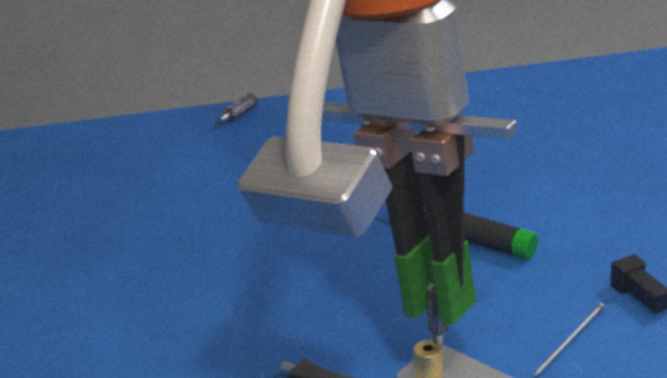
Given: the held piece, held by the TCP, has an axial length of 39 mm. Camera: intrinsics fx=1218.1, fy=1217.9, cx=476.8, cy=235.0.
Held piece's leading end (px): (437, 341)
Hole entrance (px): (427, 348)
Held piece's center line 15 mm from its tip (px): (437, 321)
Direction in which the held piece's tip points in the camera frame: [-0.02, 0.73, 0.68]
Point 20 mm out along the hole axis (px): (426, 316)
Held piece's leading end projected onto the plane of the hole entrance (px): (438, 346)
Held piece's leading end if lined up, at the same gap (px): (427, 343)
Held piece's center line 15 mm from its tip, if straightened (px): (436, 317)

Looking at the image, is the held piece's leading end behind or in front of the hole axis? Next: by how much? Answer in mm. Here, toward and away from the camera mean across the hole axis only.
1.0 mm behind

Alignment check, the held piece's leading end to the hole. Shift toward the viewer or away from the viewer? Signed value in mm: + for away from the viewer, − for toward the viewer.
-1.0

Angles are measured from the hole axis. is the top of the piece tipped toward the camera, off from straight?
yes
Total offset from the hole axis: 5.3 mm
